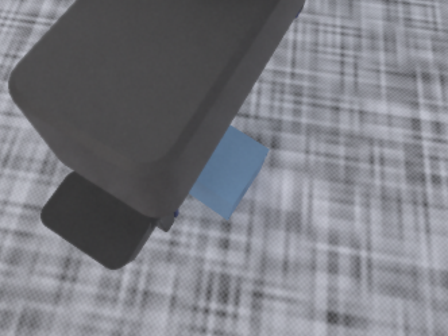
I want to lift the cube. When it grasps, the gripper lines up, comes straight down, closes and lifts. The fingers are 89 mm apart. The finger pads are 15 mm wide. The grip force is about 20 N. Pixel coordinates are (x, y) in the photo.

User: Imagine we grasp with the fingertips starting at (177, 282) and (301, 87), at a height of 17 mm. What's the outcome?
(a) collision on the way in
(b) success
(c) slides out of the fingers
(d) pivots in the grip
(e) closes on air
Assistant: b
